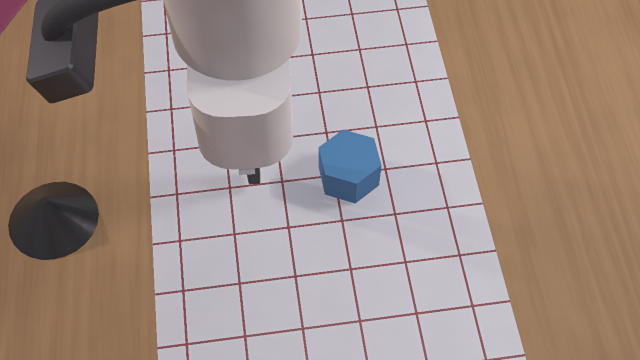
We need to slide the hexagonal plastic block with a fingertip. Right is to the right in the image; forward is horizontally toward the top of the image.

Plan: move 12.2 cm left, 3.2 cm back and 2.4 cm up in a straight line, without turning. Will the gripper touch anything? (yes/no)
no
